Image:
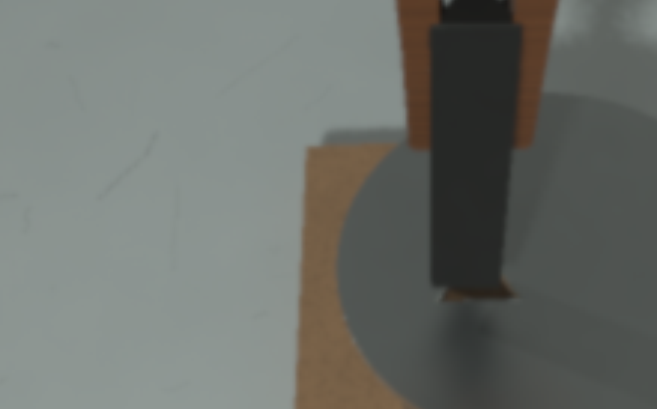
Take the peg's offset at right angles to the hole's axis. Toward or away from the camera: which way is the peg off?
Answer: Toward the camera
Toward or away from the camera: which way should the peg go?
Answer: Away from the camera
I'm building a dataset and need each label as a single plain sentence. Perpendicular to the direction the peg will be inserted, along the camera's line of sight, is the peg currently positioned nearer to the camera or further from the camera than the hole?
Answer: It is positioned nearer to the camera.
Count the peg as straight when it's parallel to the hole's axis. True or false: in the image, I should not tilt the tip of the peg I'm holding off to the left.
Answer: True
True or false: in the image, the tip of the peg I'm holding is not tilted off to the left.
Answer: False
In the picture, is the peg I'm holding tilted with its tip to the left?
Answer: Yes
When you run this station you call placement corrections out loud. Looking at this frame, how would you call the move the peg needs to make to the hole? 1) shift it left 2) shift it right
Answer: 2
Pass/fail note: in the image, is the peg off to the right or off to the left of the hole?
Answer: Off to the left
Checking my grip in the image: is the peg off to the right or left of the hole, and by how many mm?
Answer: Left, 1.9 mm
